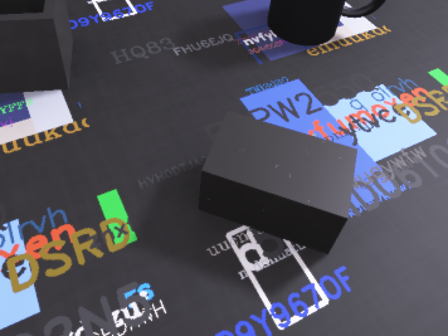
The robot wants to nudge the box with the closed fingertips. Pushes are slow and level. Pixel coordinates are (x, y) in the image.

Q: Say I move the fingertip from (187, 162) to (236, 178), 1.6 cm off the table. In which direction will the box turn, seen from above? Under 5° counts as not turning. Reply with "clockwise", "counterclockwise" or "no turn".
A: no turn
